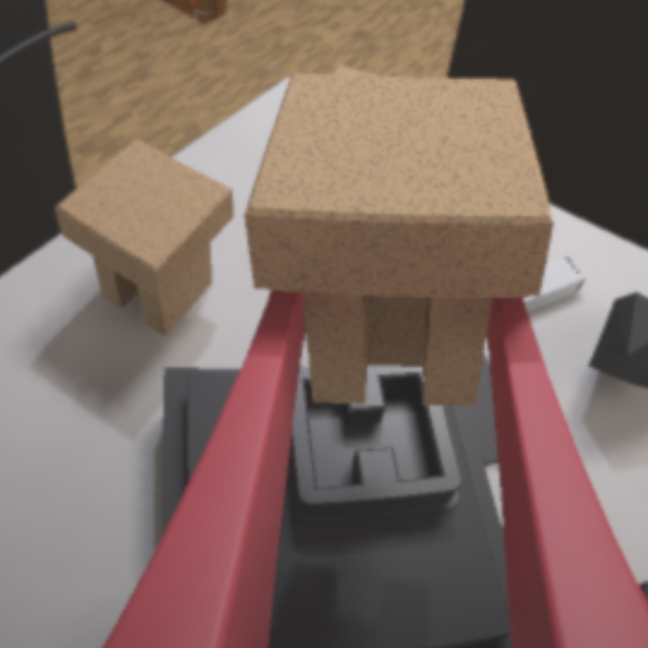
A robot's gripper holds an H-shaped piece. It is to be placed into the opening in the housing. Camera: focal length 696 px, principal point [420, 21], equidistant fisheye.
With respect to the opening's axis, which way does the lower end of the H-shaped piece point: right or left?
right
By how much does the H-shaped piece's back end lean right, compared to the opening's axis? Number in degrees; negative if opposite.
-9
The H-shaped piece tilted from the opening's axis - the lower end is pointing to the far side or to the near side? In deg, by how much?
near side, 7 degrees
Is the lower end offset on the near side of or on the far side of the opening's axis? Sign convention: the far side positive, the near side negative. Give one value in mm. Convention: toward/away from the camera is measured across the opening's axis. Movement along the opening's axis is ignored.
-5
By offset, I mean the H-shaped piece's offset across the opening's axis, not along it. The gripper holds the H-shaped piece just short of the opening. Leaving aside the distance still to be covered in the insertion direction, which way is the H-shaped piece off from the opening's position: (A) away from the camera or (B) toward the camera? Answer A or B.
B
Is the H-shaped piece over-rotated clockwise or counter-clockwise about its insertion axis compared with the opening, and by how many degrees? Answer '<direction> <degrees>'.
clockwise 12
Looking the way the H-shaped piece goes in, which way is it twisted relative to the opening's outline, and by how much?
Clockwise, 12°
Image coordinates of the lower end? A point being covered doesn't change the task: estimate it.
[395, 346]
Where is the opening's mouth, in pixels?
[371, 428]
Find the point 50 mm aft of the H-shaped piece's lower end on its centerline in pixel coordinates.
[399, 188]
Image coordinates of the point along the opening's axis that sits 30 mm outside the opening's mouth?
[383, 385]
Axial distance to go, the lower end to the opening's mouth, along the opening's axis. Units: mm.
60 mm
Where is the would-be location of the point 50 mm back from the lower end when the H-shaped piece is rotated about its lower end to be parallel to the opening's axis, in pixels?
[432, 215]
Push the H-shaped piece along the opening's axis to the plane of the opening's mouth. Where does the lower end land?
[368, 440]
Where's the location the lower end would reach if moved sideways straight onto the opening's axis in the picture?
[398, 331]
